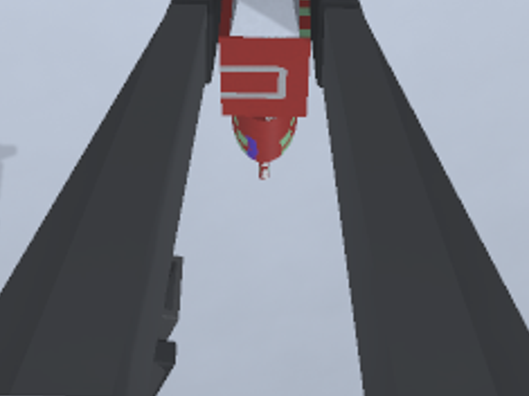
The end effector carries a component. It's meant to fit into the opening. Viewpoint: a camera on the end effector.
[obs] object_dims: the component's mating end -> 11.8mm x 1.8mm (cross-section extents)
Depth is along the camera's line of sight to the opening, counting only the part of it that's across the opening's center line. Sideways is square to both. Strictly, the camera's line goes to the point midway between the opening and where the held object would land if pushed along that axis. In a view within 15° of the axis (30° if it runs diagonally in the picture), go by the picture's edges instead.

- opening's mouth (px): (170, 284)
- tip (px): (264, 155)
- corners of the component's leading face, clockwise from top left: (260, 131), (268, 132), (268, 180), (259, 179)
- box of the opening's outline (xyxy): [164, 260, 176, 309]
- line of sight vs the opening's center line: 30°
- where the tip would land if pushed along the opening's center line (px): (178, 309)
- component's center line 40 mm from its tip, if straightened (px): (340, 18)
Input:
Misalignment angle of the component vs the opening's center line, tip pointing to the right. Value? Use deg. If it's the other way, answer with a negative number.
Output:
+17
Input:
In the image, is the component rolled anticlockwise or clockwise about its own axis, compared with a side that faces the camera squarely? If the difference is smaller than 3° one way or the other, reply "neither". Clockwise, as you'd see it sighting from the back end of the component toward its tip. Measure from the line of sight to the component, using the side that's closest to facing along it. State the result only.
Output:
neither
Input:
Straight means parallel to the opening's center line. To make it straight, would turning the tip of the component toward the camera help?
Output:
Yes
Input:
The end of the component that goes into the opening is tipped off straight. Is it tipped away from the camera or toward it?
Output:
away
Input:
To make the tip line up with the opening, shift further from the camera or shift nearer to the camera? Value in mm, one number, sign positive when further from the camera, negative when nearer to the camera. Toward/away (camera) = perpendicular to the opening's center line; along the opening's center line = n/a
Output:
+4.2
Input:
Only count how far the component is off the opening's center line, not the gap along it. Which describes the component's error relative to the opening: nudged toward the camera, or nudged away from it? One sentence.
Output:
It's nudged toward the camera.
